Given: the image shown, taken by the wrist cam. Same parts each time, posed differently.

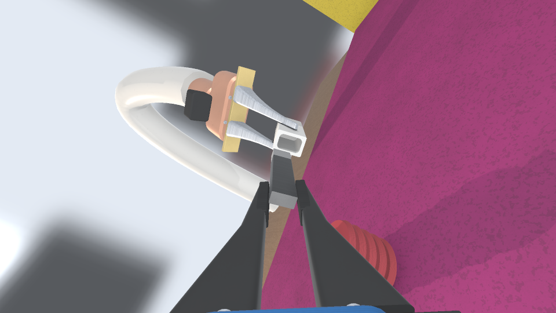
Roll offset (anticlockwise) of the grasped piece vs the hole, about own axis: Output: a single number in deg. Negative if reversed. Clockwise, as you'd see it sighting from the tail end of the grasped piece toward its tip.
0

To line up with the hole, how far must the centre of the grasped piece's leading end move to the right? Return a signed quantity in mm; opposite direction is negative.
8.5

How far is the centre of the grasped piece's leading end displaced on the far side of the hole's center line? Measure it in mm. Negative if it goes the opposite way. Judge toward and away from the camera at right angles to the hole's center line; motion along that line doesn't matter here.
4.9

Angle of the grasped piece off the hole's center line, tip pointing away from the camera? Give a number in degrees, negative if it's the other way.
0

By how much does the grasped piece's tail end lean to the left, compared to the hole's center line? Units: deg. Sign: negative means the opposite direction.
-2
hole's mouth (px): [289, 143]

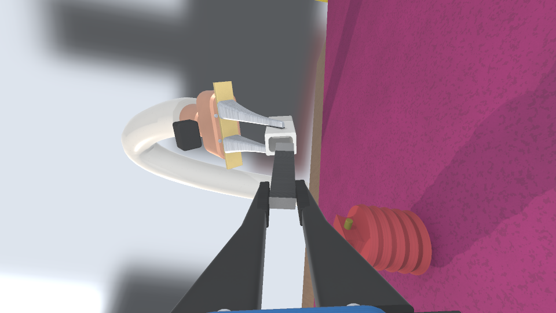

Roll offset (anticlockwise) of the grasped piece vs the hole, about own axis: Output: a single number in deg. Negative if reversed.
-4

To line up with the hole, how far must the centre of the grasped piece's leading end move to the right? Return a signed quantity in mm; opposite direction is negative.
-3.6

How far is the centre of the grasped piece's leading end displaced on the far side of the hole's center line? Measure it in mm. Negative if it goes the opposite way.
0.0

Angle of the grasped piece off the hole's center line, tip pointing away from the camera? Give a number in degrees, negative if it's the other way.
-5

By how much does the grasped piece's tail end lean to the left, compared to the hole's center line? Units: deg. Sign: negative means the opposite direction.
2
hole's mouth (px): [280, 144]

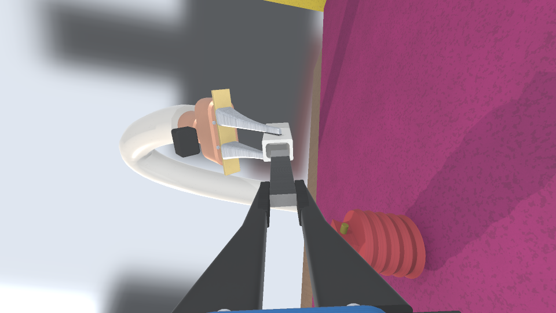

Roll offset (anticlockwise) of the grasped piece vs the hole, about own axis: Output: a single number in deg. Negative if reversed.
0

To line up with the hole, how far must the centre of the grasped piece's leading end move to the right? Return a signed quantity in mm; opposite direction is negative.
-1.9

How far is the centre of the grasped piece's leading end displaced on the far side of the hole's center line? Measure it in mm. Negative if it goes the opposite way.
0.1

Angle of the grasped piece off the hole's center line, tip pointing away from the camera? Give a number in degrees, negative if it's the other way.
0

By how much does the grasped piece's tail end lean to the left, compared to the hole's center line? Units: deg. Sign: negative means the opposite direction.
-1
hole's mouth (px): [277, 150]

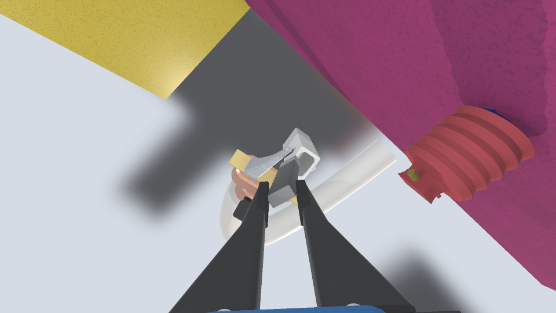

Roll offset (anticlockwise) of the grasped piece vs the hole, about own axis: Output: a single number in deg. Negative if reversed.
-23

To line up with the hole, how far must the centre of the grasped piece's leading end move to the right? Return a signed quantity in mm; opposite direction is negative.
10.3

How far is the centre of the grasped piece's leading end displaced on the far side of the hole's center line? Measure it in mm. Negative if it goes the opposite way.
-4.2

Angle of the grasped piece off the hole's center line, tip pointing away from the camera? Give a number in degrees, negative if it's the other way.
8

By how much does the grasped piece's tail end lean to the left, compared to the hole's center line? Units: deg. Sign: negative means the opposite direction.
5
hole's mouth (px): [302, 164]

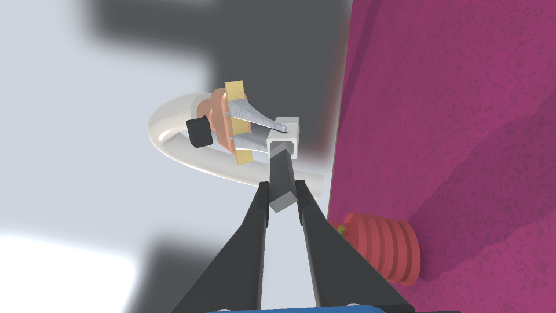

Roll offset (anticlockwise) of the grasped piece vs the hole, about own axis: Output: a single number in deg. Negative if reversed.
31

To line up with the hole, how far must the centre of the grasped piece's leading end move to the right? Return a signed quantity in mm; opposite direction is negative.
1.5

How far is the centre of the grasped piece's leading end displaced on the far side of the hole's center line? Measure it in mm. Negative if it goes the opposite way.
-4.6

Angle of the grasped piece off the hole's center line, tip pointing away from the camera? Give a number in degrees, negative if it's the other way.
2

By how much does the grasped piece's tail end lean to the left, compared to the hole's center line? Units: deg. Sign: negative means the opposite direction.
-7
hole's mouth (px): [282, 148]

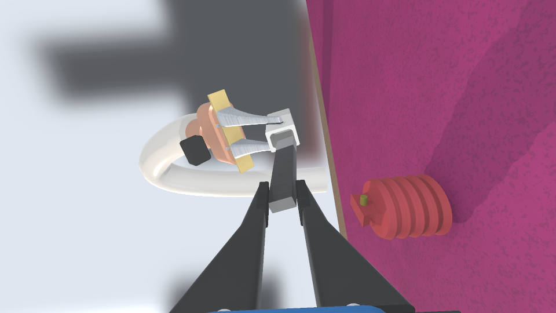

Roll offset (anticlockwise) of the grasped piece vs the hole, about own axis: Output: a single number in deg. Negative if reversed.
6

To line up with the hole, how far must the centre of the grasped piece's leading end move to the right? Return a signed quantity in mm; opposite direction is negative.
-3.4

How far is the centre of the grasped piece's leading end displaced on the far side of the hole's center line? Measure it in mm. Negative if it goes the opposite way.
-1.6

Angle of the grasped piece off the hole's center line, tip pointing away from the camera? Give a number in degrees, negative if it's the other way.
-7

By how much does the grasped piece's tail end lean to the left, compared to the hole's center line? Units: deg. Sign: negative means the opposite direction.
6
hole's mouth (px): [282, 138]

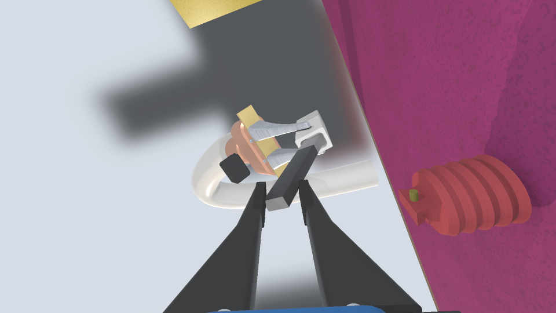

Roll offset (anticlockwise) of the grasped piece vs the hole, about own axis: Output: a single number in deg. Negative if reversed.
0

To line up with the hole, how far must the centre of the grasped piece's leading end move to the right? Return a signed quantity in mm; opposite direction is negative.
0.1

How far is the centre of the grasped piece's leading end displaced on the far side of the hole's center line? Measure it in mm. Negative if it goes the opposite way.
-6.1

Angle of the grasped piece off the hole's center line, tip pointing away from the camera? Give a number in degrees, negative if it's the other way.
-6

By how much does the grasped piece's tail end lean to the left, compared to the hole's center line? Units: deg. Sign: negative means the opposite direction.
20
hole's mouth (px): [313, 143]

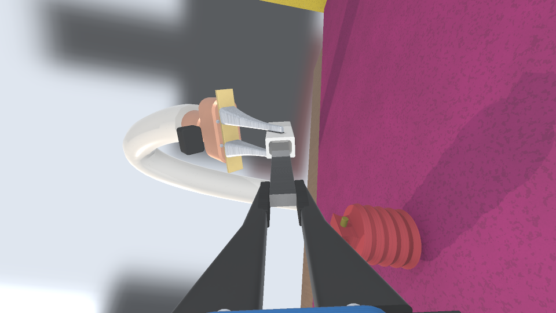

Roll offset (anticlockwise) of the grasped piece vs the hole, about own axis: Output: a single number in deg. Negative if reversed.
0

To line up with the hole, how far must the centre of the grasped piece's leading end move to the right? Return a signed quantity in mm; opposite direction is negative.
0.0

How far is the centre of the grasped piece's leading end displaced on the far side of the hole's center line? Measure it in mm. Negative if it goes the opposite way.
0.0

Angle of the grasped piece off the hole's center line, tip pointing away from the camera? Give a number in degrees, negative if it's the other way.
0

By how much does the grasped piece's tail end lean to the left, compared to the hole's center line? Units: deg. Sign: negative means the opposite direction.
0
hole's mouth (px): [280, 147]
